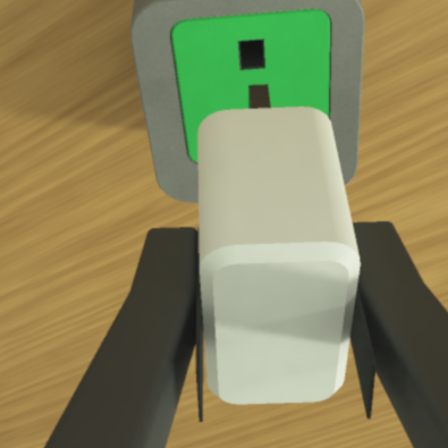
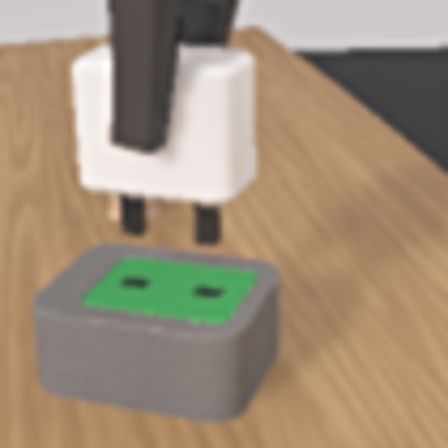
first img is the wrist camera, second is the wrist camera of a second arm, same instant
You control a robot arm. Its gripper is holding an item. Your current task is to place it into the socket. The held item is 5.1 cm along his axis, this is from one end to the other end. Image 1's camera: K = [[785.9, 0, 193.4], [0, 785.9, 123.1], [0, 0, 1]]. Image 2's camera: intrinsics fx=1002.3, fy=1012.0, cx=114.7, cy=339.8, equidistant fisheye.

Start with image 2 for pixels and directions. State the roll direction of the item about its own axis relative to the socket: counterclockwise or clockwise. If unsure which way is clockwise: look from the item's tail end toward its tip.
Clockwise
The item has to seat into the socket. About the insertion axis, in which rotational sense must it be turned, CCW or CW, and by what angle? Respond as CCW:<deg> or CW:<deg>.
CCW:3
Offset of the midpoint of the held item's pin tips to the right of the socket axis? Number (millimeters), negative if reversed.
0.3
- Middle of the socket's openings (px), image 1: (254, 93)
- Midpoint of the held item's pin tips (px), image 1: (257, 134)
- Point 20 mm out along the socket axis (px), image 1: (259, 153)
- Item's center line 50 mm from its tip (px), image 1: (277, 333)
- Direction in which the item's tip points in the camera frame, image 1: [-0.01, -0.65, 0.76]
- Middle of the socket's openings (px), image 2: (171, 287)
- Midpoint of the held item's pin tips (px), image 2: (170, 238)
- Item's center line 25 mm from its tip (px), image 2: (166, 151)
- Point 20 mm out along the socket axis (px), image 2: (168, 220)
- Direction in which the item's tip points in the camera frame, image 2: [0.06, 0.88, 0.47]
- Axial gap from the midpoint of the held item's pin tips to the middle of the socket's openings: 14.6 mm
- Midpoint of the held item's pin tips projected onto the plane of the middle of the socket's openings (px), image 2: (172, 287)
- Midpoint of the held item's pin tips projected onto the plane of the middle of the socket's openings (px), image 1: (254, 92)
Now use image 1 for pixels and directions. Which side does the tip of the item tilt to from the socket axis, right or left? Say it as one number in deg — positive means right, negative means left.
-1
